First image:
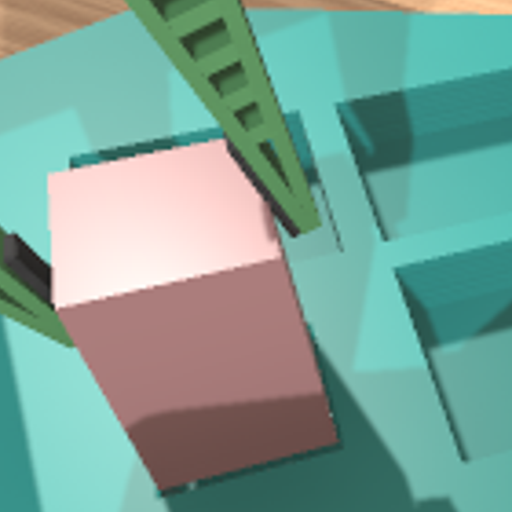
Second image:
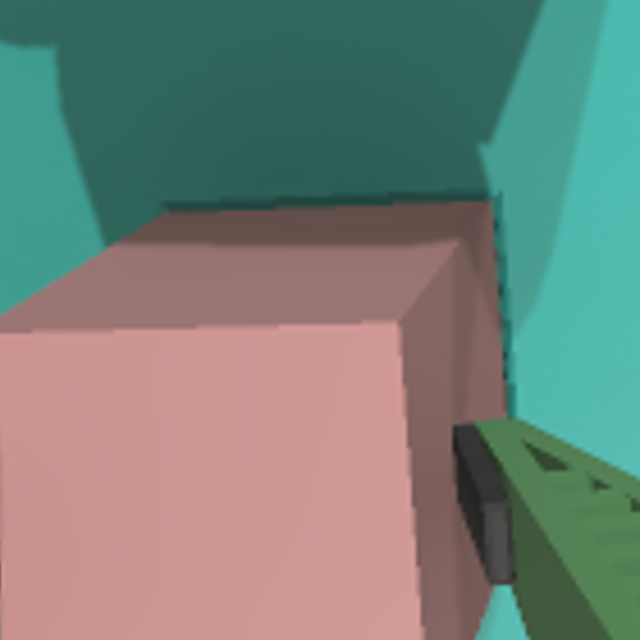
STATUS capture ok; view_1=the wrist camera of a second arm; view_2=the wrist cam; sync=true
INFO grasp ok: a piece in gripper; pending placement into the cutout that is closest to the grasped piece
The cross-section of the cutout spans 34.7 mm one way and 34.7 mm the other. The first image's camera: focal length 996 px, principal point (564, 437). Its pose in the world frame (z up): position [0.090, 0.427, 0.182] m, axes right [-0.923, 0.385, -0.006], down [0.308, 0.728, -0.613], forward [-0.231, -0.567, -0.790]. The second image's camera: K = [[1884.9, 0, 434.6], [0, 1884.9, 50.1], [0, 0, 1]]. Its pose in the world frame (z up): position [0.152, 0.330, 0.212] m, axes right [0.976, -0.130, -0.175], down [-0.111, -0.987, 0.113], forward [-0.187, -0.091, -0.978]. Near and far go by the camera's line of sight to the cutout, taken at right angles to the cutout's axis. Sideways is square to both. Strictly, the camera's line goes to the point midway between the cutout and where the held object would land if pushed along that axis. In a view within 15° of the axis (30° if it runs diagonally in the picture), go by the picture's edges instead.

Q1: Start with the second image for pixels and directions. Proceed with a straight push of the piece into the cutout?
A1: Yes. It's lined up and straight, so slide it straight in.
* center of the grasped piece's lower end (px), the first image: (237, 401)
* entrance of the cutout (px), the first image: (239, 405)
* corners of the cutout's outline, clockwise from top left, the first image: (144, 366), (308, 326), (340, 446), (160, 495)
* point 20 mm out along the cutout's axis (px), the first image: (211, 337)
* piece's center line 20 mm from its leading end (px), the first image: (209, 332)
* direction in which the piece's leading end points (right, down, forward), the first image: [0.01, 0.61, 0.79]
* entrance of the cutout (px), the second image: (340, 368)
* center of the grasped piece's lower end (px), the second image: (337, 371)
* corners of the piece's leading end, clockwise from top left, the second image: (163, 213), (491, 200), (514, 532), (191, 534)
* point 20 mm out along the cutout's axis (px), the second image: (292, 427)
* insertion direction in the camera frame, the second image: [0.17, -0.11, 0.98]
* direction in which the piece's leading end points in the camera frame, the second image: [0.17, -0.11, 0.98]
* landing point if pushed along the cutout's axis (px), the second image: (340, 368)
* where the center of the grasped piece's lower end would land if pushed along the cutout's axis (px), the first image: (239, 405)
